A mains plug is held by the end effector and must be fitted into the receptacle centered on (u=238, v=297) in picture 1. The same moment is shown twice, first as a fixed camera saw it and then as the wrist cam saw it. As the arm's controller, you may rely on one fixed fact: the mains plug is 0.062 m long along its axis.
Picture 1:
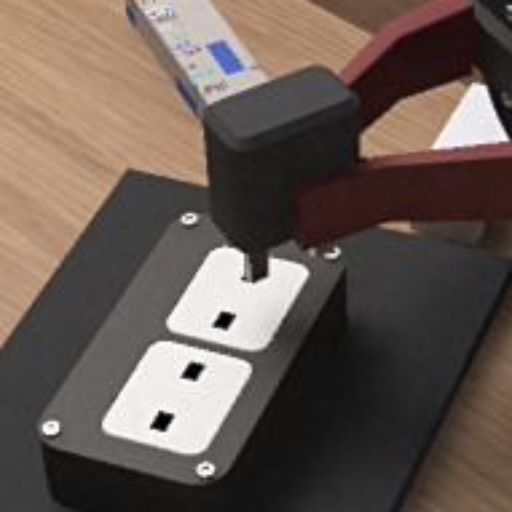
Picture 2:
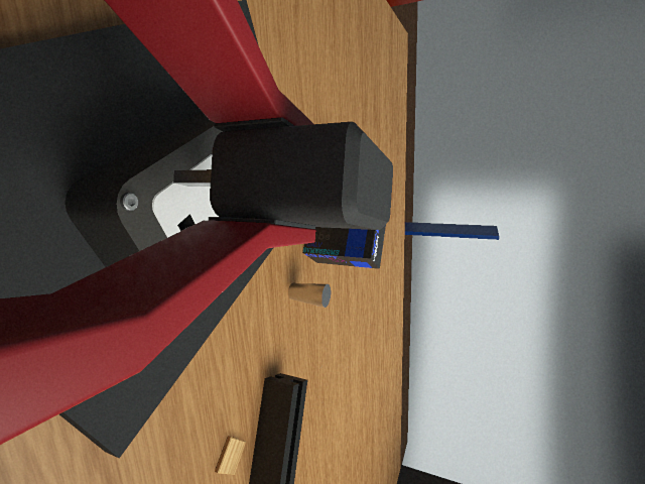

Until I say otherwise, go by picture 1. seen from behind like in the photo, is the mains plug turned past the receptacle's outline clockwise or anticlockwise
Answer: clockwise
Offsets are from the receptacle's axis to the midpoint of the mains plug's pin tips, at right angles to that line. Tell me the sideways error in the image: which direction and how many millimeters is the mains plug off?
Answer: Right, 16.0 mm
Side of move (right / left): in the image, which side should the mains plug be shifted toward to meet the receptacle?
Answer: Left
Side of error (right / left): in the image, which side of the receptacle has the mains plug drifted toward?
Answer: Right
